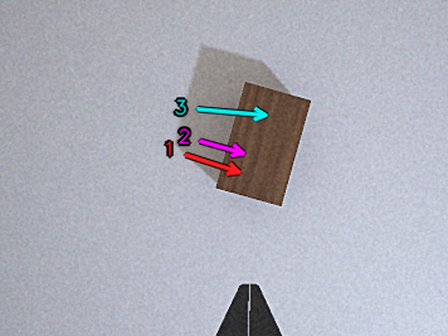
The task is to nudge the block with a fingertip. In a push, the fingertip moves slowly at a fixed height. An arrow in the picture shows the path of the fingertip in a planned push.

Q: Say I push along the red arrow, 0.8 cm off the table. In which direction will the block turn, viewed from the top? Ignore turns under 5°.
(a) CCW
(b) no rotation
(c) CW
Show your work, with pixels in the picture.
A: The push goes from (186, 155) to (238, 171).
In the picture, it goes mostly right.
The center of mass is at (262, 145).
The push's line passes below the center of mass.
Pushing right, below the center of mass, turns it counterclockwise.
Answer: a
